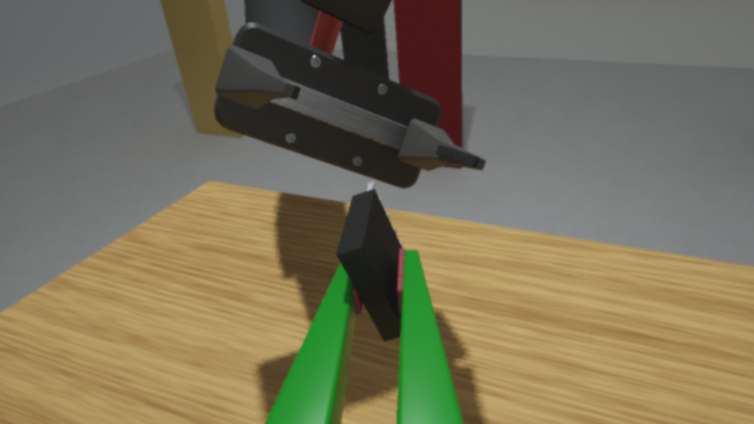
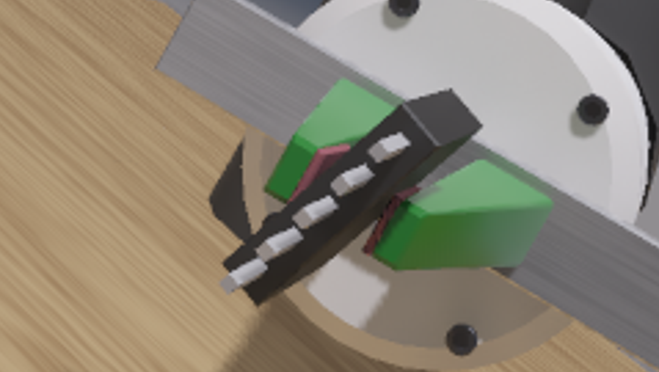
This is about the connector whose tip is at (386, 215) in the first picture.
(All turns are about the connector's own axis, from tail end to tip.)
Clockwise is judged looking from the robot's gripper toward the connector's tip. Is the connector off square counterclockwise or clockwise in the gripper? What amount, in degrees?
19° counterclockwise
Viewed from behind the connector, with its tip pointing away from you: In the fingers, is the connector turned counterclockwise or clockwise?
Counterclockwise
